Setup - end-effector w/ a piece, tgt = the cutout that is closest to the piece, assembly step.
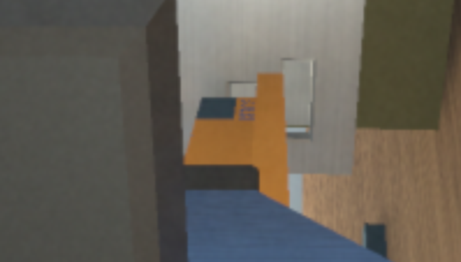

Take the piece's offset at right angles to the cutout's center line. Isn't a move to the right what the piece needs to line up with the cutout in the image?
Yes
